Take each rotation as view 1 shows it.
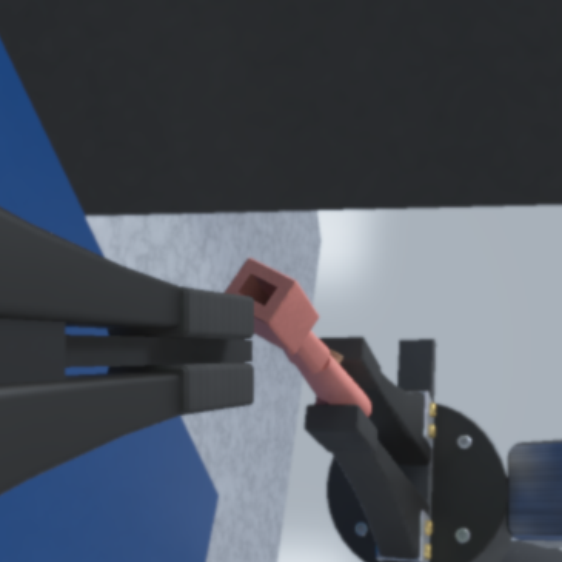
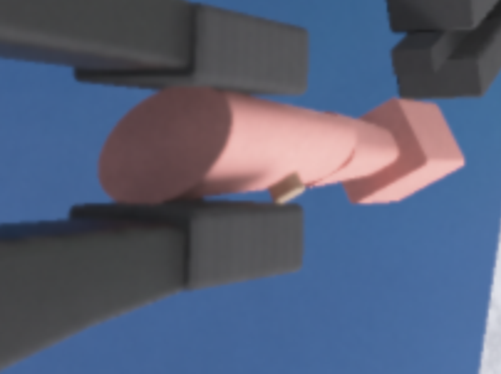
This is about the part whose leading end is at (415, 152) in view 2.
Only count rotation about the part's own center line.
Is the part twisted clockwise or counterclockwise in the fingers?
clockwise

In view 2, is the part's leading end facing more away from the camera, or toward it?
away

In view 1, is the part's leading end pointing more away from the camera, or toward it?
toward

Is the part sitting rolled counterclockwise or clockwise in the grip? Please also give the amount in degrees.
29° clockwise
